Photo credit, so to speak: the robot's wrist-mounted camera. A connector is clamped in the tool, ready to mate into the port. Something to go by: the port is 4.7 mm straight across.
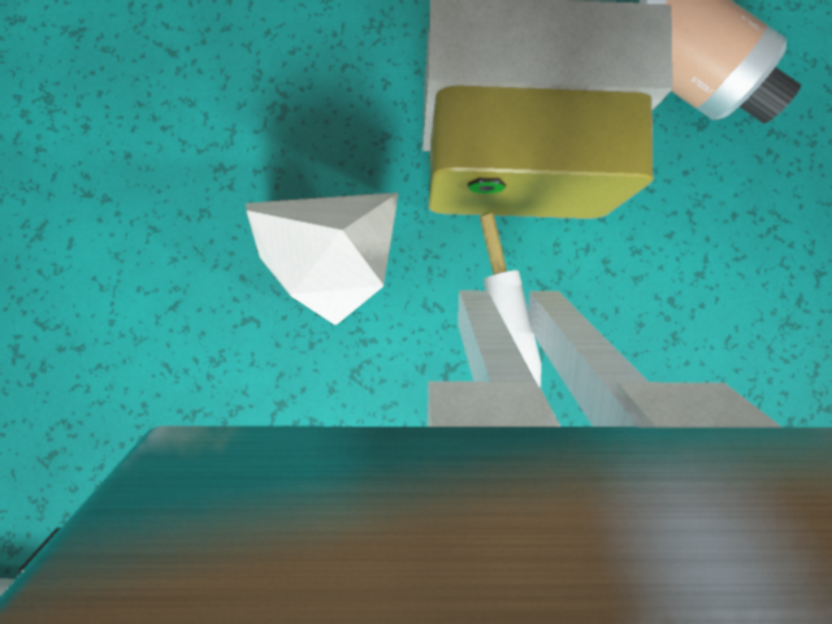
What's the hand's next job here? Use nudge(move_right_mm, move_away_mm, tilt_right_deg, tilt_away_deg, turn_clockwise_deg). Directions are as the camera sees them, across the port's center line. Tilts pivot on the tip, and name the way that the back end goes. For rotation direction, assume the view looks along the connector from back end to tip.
nudge(0.0, 0.0, -14, -2, 0)
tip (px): [486, 214]
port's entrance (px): [486, 188]
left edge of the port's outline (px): [478, 188]
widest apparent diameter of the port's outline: 17 px
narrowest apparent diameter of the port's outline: 5 px
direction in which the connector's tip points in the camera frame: [-0.22, -0.97, 0.08]
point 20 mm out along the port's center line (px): [485, 257]
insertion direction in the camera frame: [0.03, -1.00, 0.09]
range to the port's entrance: 15.7 cm
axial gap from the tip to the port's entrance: 7.6 mm
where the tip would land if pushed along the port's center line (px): [486, 188]
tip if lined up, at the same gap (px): [486, 214]
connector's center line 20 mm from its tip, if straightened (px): [484, 284]
